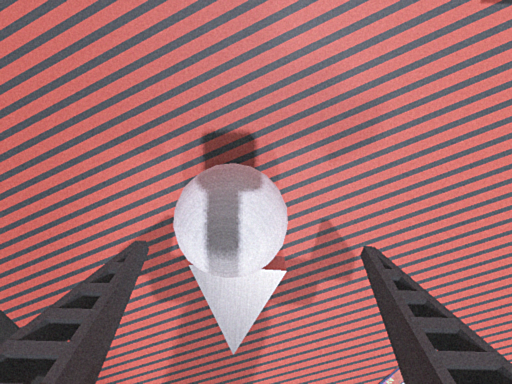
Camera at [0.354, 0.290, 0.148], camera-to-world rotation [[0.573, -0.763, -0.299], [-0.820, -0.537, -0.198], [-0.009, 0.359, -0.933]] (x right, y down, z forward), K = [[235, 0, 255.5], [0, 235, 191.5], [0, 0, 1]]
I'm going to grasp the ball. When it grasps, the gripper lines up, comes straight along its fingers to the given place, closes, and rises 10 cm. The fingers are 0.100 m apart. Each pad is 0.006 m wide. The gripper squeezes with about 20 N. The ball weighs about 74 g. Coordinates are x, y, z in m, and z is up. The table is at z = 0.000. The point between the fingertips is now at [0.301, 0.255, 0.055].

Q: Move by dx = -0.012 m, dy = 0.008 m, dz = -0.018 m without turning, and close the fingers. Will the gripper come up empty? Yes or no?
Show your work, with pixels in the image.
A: Open fingertips: [139, 234] and [322, 238]
Their height above the table: 0.037 m
Way in: clear.
The fingers overlap it by 0.023 m from their tips.
Width at the pads: 0.058 m
Once gripped, the pads press on it about 15° from head-on.
Weight: about 74 g
Center of mass: [232, 219]
The pads can hold that.
Answer: No

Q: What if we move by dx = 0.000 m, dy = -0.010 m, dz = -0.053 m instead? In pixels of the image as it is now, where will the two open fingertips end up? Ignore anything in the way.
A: [195, 208] and [340, 211]

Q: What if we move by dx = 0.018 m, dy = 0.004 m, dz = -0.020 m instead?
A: [172, 194] and [365, 199]

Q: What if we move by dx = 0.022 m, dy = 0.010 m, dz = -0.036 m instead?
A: [174, 174] and [349, 178]

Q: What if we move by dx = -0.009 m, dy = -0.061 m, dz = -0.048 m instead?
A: [248, 257] and [388, 260]

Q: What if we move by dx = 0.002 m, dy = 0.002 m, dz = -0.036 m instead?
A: [172, 207] and [337, 211]

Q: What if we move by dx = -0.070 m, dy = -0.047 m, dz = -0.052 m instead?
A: [191, 298] and [316, 301]

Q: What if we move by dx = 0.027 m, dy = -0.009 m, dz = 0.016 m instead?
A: [180, 231] and [446, 238]
